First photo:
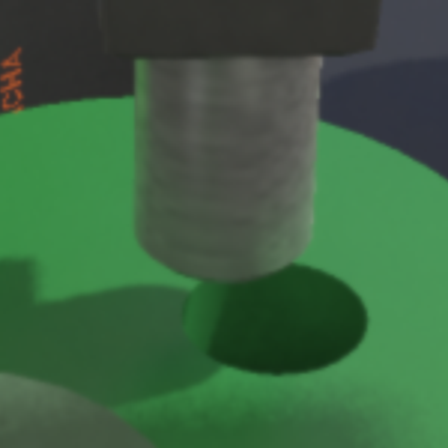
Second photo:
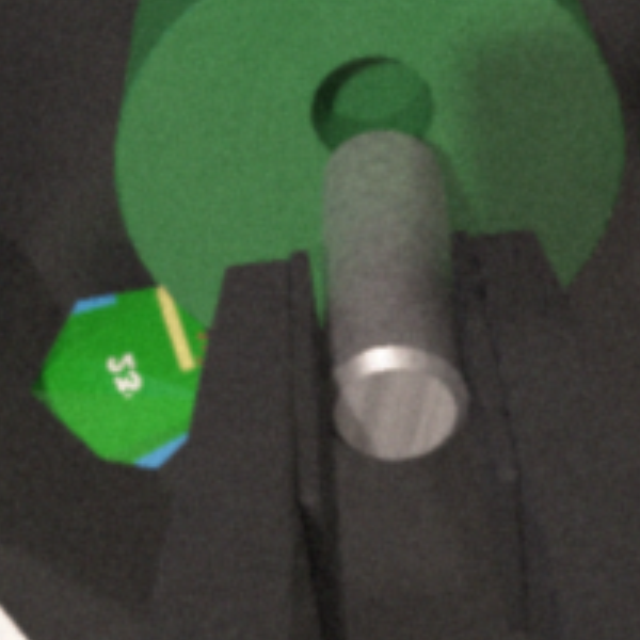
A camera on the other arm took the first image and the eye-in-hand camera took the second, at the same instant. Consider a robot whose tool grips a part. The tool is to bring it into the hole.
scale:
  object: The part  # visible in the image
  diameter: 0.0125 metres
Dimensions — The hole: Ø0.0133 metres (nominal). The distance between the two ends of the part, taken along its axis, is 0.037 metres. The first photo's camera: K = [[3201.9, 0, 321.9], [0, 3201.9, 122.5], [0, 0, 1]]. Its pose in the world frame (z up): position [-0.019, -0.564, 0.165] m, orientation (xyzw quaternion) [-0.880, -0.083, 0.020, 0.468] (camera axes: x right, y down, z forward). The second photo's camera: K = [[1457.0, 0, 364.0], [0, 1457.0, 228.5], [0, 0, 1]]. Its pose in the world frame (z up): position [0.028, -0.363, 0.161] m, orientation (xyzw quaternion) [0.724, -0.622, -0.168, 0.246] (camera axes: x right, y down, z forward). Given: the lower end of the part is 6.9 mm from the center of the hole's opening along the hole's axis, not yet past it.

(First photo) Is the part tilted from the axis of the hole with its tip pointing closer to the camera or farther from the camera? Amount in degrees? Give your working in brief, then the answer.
If it were straight, the part would be seen about 54° from end-on
It's seen about 56° from end-on
Its tail end leans 56 - 54 = 2° farther from the camera, so its tip points closer to the camera
=> 2° closer

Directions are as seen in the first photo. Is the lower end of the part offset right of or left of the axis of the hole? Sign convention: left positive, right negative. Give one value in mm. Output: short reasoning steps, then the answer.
Tip at (222, 242), hole at (275, 317)
Gap along the axis ≈ 6.9 mm
Pushed straight in, it lands at (220, 320)
Its miss has a component of 54.9 px left
Scale that way ≈ 14.07 px/mm
Offset = 54.9 / 14.07 = 3.9 mm
=> 3.9
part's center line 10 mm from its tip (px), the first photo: (226, 120)
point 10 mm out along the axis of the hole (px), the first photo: (280, 202)
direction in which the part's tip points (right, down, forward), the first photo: [-0.04, 0.85, 0.53]
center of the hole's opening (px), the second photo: (372, 111)
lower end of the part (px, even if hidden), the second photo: (382, 176)
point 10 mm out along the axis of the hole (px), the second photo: (379, 160)
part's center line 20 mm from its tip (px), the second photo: (388, 292)
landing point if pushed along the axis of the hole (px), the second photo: (377, 142)
